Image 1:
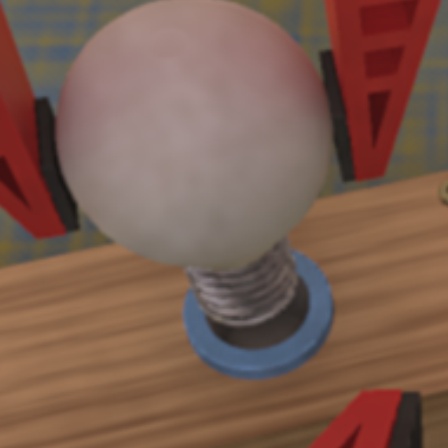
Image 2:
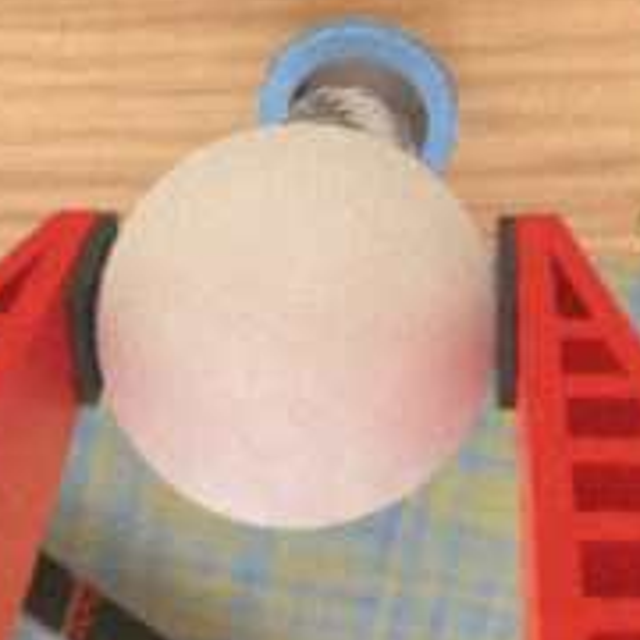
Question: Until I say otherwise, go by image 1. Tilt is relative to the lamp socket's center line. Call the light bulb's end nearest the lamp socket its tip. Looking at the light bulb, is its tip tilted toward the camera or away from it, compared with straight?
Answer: toward

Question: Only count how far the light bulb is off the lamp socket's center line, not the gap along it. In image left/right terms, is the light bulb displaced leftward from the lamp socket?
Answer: Yes

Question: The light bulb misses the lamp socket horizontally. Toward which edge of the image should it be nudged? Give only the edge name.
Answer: right

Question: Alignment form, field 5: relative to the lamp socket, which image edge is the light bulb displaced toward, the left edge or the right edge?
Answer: Left edge
